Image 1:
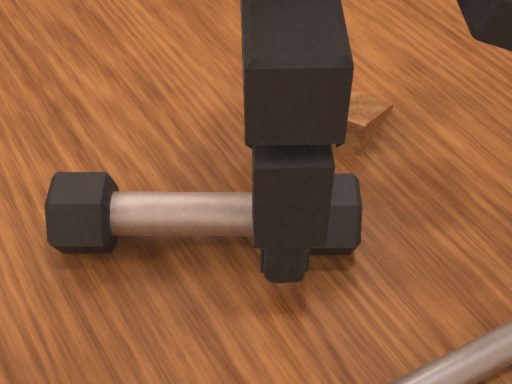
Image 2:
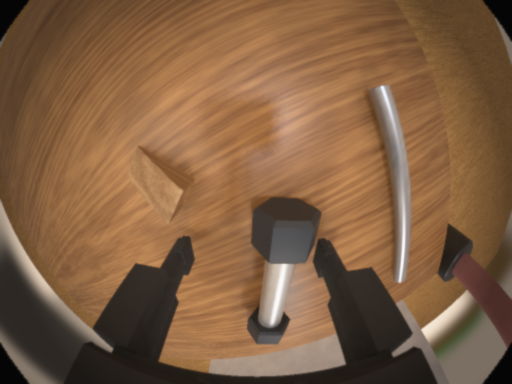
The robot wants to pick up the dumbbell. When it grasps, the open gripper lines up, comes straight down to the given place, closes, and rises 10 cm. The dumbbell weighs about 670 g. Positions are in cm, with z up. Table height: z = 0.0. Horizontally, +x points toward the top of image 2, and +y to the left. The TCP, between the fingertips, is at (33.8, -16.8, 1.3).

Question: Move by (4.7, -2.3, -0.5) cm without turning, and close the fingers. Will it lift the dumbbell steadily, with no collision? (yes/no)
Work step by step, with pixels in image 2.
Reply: Open fingertips: (215, 192) and (349, 194)
Their height above the table: 0.9 cm
Way in: clear.
The fingers overlap it by 3.2 cm from their tips.
Width at the pads: 4.6 cm
Once gripped, the pads press on it head-on.
Weight: about 670 g
Center of mass: (275, 291), 8.2 cm horizontally from the middle of where it's gripped
That's more twist than the pads can resist.
Answer: no
